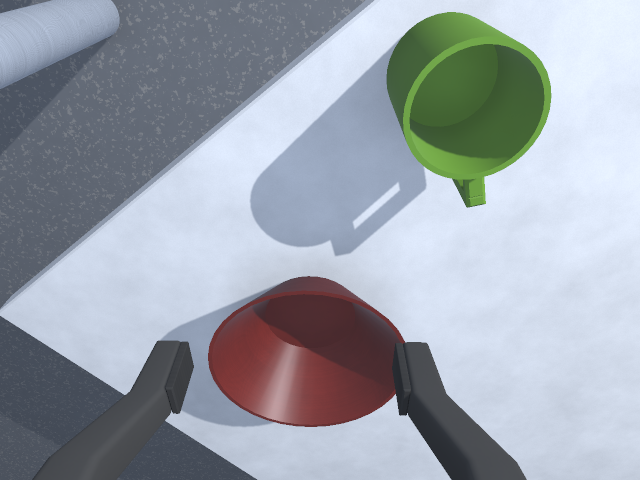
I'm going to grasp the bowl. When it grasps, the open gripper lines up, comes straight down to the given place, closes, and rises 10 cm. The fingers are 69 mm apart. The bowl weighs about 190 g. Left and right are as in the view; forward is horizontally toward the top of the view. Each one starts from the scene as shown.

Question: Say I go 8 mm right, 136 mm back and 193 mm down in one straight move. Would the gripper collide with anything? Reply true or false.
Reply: true

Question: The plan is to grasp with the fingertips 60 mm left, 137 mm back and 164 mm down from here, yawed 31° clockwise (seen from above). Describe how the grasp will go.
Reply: It swings in the fingers, since they grip too far from its center of mass.

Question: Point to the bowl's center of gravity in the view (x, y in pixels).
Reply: [309, 335]
